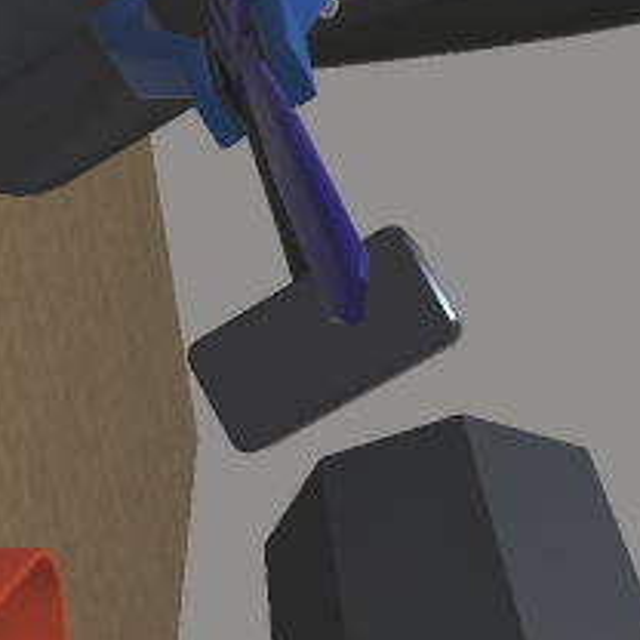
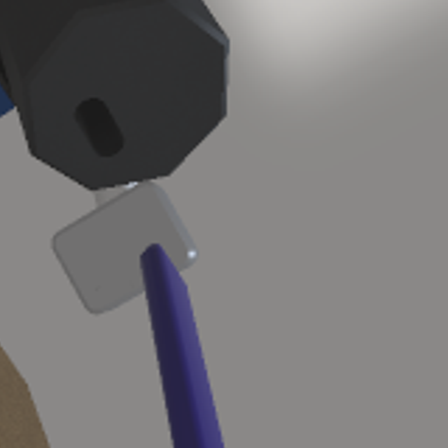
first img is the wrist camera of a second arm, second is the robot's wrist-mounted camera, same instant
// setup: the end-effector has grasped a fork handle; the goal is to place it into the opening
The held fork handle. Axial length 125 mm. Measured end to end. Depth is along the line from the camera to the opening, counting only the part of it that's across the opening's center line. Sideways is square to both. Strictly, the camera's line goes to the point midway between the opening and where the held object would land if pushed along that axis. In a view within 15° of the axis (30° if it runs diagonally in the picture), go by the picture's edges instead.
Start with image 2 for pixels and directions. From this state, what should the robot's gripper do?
Swing the fork handle's back end 7° right and 5° away from the camera, pivoting on its leading end. Turn it 3° clockwise, as seen from its back end. Shift the fork handle 0.9 mm left and 9.7 mm towards the camera. Then slide it straight in.
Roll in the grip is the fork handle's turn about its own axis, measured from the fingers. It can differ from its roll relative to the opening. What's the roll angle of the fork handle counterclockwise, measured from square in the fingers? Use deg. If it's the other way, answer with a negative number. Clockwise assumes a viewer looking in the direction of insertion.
+32
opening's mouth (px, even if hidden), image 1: [379, 522]
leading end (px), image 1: [355, 301]
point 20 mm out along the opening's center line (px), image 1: [356, 394]
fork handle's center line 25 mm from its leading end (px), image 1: [311, 204]
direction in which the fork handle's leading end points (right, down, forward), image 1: [0.12, 0.61, -0.78]
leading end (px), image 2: [160, 258]
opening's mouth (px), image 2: [99, 128]
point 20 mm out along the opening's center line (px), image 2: [127, 196]
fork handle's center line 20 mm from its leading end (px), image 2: [177, 342]
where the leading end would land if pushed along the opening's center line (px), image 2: [122, 169]
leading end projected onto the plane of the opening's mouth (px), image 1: [386, 459]
